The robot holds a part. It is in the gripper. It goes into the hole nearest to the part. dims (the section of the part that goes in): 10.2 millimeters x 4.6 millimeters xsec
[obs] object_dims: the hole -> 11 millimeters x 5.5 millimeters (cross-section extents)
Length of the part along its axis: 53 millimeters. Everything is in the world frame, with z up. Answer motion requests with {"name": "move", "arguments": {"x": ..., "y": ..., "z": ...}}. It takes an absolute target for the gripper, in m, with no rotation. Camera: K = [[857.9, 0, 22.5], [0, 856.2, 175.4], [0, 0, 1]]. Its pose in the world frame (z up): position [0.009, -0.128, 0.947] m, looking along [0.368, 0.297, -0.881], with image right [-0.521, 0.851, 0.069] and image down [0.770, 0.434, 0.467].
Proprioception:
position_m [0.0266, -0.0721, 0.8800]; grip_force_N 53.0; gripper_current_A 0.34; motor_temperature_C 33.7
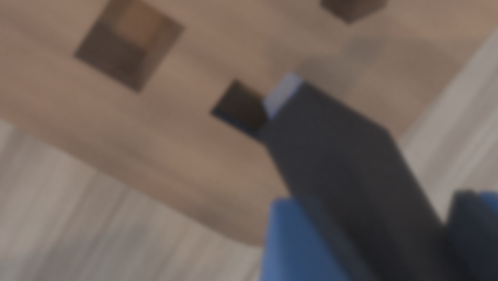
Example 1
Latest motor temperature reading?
33.7 C
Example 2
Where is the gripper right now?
[0.0266, -0.0721, 0.8800]
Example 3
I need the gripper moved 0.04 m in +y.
{"name": "move", "arguments": {"x": 0.0266, "y": -0.0321, "z": 0.8800}}
